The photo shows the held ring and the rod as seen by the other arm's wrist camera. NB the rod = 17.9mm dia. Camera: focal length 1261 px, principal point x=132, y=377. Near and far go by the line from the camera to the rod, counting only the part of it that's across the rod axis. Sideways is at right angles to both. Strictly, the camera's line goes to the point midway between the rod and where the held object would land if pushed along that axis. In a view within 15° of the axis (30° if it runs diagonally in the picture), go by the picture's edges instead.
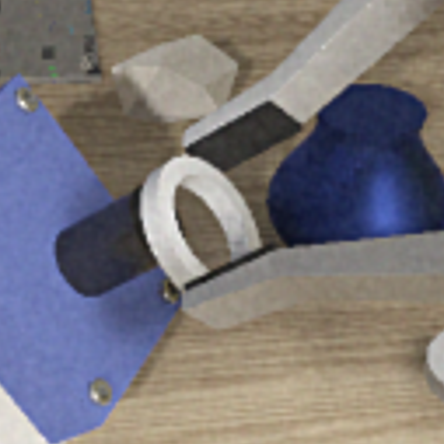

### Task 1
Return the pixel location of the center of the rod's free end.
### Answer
x=157, y=222
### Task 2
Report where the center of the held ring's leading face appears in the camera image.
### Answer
x=194, y=236
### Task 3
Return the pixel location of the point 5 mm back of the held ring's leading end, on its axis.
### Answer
x=210, y=227
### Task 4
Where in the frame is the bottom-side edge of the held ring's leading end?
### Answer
x=229, y=303
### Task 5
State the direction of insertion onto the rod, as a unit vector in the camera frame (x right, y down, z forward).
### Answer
[-0.71, 0.30, 0.64]
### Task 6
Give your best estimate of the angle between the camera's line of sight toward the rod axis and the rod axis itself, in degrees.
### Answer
55
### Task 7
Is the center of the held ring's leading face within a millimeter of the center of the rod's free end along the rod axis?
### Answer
No
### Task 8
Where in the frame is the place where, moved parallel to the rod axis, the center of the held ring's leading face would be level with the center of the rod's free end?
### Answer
x=172, y=247
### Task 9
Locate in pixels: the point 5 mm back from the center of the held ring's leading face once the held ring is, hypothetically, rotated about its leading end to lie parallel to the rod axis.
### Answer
x=211, y=227
